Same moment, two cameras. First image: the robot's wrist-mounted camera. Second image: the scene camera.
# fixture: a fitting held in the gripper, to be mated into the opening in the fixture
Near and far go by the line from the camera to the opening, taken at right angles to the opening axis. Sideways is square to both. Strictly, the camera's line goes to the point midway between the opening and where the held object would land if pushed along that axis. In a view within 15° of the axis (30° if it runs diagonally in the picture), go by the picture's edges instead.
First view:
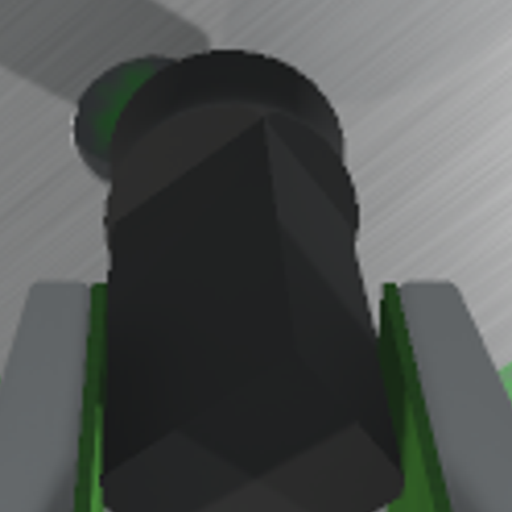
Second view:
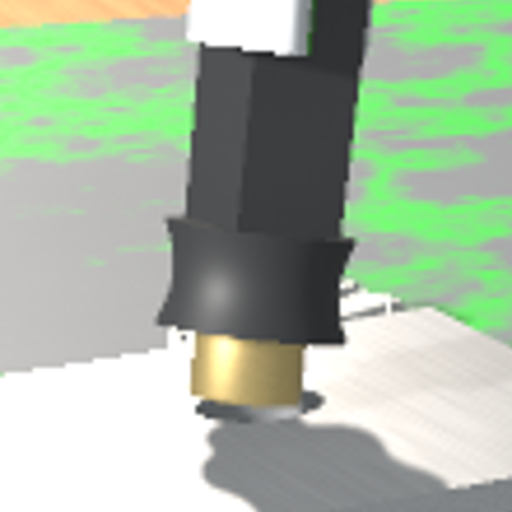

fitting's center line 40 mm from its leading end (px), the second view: (276,94)
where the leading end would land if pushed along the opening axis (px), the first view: (218,113)
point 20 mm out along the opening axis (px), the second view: (245,257)
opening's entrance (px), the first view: (146,125)
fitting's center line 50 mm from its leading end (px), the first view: (242,382)
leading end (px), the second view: (244,400)

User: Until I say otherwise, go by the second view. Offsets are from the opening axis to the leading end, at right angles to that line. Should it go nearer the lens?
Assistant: No
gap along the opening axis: 3 mm
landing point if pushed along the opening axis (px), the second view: (246,421)

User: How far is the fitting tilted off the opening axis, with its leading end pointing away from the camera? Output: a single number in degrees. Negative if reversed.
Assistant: -10
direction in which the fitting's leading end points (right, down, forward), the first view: [0.00, -0.52, 0.85]

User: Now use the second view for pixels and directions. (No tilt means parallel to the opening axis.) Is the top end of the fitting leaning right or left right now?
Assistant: Right

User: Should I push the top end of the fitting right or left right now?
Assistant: Left

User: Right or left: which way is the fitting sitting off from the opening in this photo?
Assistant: left
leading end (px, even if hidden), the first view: (224,127)
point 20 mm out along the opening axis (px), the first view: (189,230)
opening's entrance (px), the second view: (259,404)

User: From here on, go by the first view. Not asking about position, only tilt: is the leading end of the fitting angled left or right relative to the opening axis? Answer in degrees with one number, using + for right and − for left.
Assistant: 9

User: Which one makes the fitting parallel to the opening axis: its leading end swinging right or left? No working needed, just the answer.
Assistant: left
